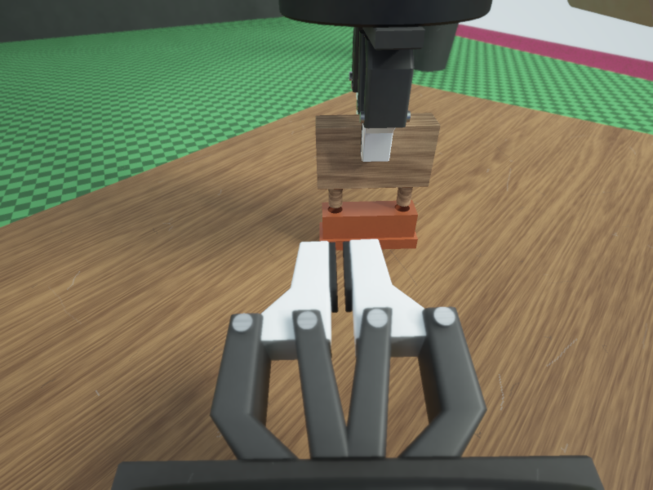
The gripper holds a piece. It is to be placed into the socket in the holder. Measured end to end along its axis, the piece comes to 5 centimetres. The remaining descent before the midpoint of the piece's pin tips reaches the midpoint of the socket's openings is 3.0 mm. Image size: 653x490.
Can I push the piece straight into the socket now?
Yes. It's lined up and straight, so slide it straight in.
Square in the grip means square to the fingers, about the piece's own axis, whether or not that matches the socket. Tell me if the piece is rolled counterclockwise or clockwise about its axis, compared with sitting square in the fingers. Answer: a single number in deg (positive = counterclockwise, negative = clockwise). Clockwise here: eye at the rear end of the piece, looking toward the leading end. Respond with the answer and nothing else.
0
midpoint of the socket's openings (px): (368, 208)
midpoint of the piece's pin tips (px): (369, 204)
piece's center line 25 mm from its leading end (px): (372, 165)
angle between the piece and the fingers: 0 degrees
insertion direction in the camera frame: [0.02, 0.77, 0.64]
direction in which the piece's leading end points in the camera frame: [0.02, 0.77, 0.64]
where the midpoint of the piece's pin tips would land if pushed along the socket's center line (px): (368, 208)
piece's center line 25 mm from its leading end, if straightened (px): (372, 165)
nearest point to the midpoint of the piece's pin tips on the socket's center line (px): (369, 204)
